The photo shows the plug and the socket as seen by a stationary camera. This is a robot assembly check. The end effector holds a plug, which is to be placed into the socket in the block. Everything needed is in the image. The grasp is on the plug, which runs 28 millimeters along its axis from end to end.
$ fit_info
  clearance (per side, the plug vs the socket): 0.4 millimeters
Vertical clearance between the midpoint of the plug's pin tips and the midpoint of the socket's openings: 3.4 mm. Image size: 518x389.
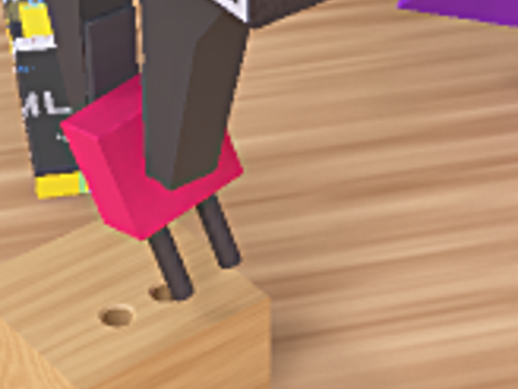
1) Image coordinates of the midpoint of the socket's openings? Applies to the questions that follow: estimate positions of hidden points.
(142,302)
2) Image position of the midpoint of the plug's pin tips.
(207,278)
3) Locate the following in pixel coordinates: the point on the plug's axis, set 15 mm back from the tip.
(168,184)
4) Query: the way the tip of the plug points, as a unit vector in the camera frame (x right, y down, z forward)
[0.27, 0.80, 0.54]
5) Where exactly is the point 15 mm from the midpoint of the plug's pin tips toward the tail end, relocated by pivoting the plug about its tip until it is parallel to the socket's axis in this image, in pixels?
(203,187)
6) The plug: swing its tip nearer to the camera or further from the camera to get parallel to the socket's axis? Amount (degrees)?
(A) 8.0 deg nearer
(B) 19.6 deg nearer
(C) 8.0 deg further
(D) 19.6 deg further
C
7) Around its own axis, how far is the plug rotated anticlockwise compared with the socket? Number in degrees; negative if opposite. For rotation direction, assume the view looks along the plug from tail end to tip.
0.0
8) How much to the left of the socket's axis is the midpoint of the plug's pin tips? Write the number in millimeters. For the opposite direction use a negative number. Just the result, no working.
-8.7
